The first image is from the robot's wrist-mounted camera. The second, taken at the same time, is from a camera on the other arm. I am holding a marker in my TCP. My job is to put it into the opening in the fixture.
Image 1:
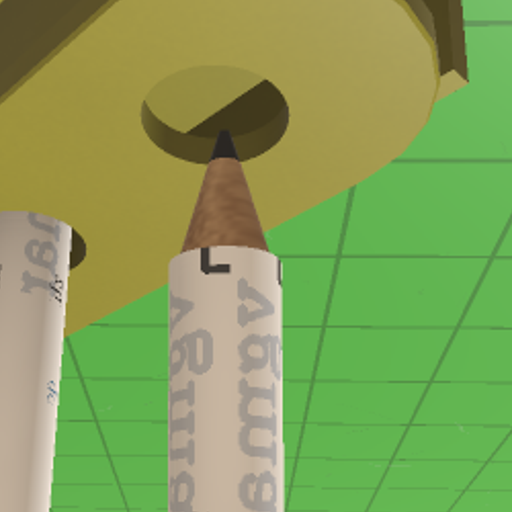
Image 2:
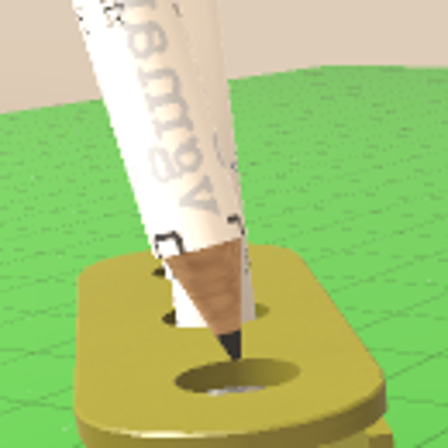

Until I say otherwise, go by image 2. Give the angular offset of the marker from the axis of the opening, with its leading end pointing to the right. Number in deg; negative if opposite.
10
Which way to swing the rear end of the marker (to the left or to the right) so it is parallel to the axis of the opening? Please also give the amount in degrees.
10° right
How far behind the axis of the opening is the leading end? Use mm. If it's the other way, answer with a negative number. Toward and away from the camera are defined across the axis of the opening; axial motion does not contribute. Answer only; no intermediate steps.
-1.5
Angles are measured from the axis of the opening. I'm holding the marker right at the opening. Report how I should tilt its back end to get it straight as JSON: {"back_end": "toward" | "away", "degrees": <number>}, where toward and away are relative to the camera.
{"back_end": "toward", "degrees": 7}
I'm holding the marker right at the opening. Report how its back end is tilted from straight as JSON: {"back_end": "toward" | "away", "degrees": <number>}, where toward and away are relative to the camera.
{"back_end": "away", "degrees": 7}
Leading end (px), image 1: (224, 132)
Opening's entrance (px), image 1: (214, 118)
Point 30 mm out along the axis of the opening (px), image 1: (208, 370)
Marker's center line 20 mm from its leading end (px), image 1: (225, 314)
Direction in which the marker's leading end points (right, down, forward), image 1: [0.00, -0.99, 0.12]
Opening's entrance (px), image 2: (238, 375)
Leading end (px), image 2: (236, 359)
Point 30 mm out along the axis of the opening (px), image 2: (208, 136)
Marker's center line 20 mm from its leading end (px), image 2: (188, 203)
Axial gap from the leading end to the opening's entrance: 2.6 mm
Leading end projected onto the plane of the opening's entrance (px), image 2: (239, 378)
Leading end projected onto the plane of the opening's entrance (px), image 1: (224, 112)
